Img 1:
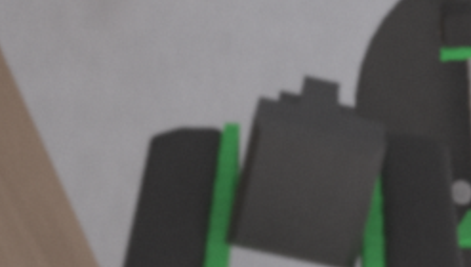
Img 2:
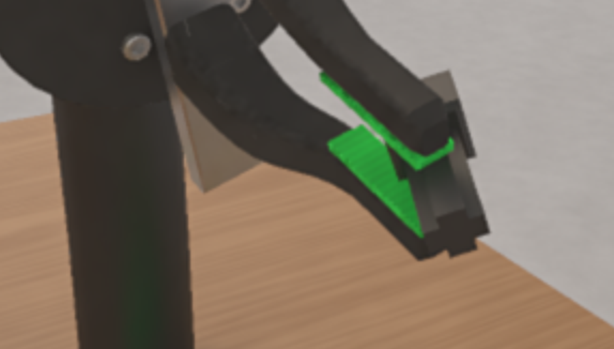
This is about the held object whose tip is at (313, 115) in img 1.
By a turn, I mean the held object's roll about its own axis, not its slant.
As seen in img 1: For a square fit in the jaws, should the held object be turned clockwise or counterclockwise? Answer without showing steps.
Counterclockwise
